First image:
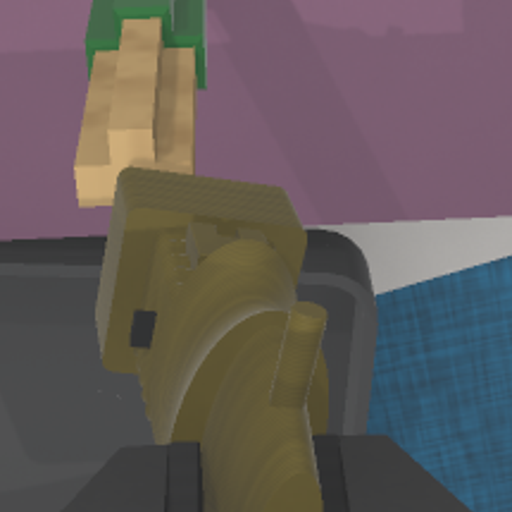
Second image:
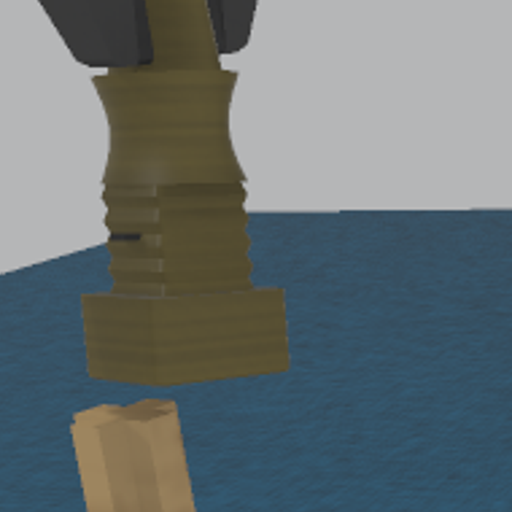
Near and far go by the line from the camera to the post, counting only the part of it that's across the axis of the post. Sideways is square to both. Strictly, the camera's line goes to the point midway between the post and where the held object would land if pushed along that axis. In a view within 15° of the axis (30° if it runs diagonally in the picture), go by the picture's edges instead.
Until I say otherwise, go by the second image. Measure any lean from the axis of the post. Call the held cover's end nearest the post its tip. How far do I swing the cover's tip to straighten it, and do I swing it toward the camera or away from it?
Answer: 7°, away from the camera
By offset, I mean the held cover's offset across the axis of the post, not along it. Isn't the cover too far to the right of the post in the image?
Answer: Yes
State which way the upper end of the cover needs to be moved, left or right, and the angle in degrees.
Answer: Left, 5 degrees
